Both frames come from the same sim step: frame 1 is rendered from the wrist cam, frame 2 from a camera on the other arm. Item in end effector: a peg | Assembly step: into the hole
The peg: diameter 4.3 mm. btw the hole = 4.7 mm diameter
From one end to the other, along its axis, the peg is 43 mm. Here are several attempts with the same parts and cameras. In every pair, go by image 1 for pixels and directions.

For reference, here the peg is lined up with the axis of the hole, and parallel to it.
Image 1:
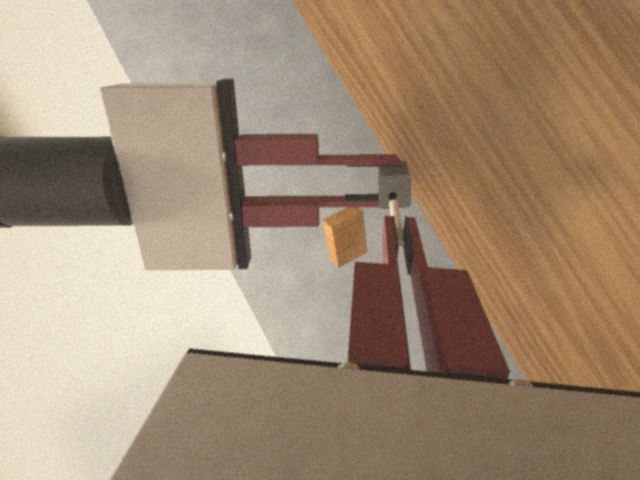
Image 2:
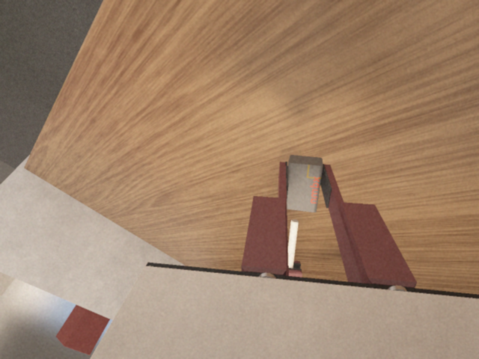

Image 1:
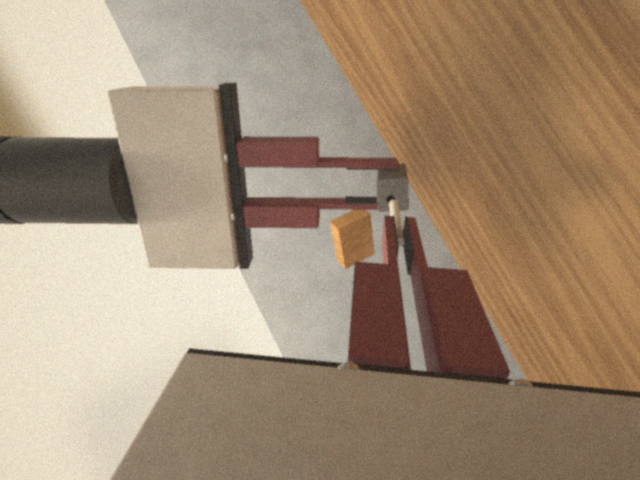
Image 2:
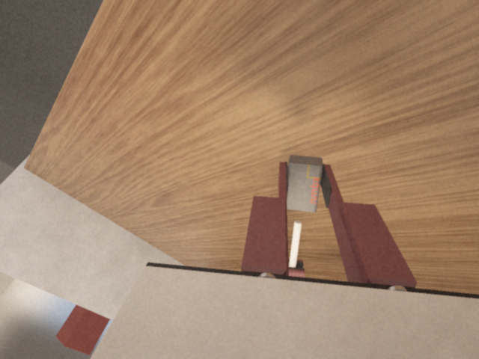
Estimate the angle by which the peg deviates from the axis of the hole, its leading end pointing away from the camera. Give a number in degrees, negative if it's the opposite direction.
0
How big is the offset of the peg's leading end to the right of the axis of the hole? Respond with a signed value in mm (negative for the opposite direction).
2

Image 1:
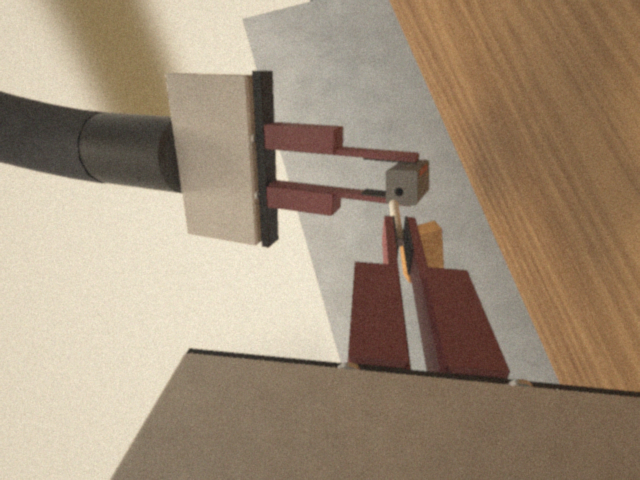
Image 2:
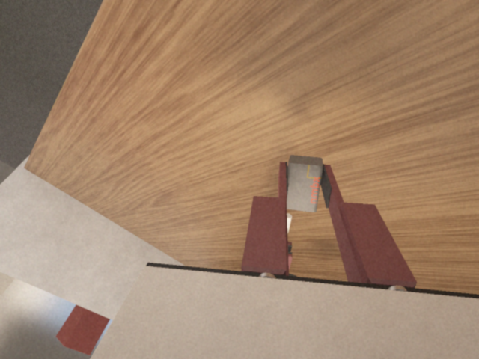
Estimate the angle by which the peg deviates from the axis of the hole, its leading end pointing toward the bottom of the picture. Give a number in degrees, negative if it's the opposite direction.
-3
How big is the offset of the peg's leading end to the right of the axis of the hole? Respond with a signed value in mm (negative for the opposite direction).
0

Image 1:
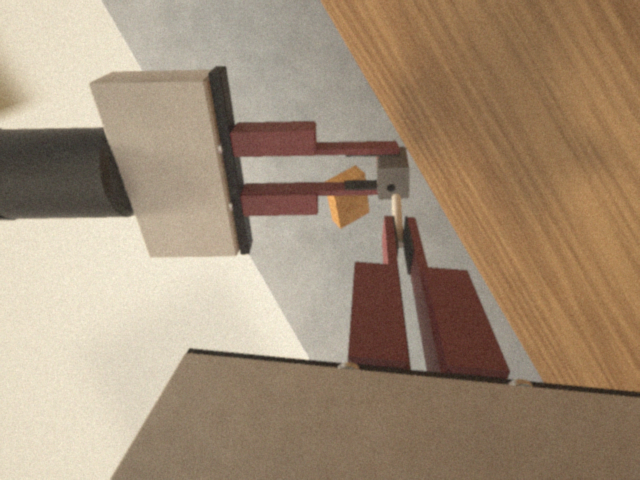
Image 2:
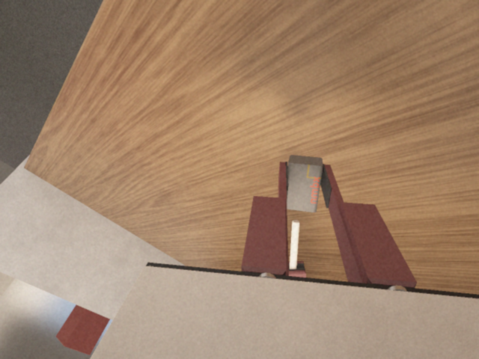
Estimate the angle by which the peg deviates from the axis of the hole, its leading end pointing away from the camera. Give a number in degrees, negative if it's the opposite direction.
3
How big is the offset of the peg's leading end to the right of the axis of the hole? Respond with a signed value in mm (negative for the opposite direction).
2
